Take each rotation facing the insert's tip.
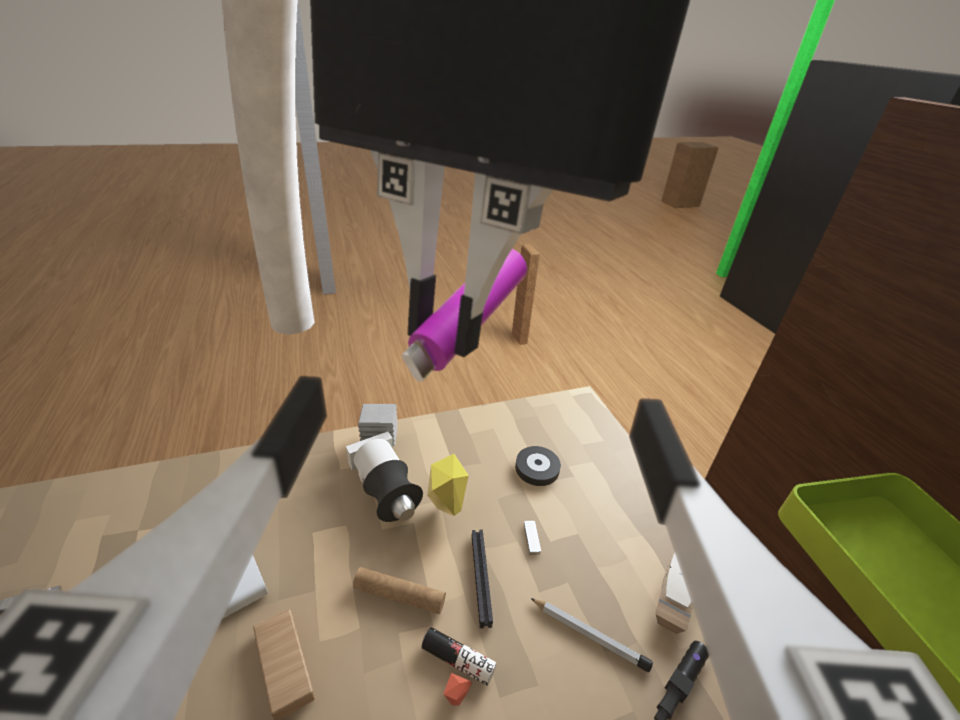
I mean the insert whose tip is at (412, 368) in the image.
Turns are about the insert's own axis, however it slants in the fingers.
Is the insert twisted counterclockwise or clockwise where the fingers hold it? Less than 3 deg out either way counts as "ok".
Counterclockwise

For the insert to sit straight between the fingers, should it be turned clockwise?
Yes
